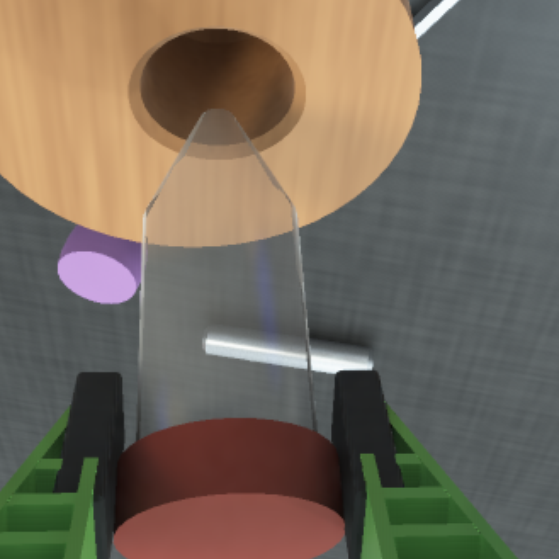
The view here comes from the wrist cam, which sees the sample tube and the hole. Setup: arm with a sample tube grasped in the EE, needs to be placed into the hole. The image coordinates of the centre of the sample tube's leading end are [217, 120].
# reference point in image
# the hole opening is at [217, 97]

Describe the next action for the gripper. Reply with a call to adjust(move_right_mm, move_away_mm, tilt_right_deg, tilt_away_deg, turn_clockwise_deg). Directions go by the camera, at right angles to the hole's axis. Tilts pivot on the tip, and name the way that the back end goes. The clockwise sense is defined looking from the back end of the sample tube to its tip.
adjust(0.0, -2.3, -2, -5, 0)

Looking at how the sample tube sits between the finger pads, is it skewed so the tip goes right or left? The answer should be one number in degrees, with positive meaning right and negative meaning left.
-2
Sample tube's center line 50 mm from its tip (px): [226, 407]
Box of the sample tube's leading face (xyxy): [199, 108, 235, 132]
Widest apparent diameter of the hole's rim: 156 px
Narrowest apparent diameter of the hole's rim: 116 px
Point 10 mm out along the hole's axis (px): [217, 140]
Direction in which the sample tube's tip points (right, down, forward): [-0.07, -0.78, 0.63]
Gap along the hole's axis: 3.0 mm
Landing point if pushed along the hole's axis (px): [217, 108]
